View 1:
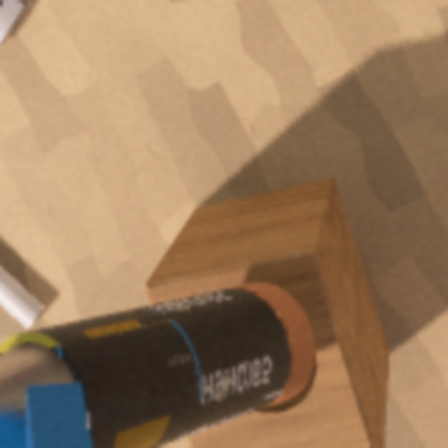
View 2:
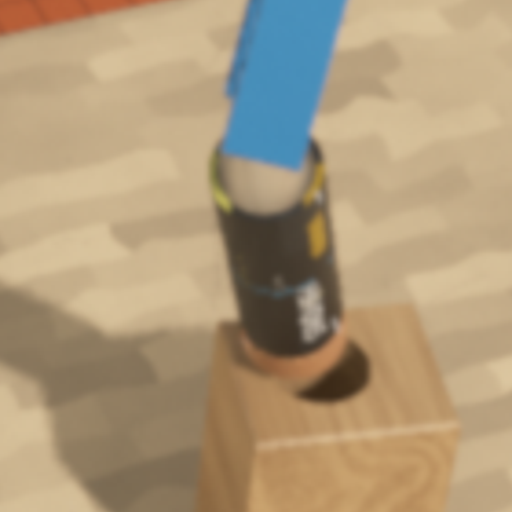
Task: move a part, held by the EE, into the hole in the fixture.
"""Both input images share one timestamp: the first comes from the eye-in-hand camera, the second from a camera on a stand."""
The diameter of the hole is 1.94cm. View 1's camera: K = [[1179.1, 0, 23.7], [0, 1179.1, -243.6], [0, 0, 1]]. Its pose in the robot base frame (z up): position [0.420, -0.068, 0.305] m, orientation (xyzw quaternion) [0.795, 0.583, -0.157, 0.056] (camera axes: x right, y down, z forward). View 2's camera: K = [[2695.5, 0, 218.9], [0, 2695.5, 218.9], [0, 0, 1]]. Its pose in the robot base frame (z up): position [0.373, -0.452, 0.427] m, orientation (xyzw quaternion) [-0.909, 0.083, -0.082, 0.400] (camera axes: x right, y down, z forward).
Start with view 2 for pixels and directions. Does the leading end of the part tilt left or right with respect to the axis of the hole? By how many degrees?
right, 7°
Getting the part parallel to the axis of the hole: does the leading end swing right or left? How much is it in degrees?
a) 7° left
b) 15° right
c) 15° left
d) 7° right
a
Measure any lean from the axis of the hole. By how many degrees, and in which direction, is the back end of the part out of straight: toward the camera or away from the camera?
23°, toward the camera
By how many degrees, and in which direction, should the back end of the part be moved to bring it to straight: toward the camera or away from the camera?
23°, away from the camera
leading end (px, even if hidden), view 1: [269, 339]
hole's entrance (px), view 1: [262, 356]
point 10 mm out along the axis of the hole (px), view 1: [255, 379]
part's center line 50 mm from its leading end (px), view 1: [100, 388]
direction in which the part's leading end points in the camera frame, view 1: [0.64, 0.22, 0.73]
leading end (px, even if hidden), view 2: [295, 333]
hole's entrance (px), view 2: [319, 365]
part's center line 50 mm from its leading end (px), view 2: [273, 210]
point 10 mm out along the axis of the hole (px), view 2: [325, 326]
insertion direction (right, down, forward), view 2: [-0.08, 0.74, 0.67]
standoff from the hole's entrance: 5 mm
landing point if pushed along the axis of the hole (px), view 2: [292, 355]
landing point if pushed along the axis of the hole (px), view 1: [273, 328]
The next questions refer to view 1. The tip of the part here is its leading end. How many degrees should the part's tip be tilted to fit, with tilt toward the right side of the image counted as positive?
-24°
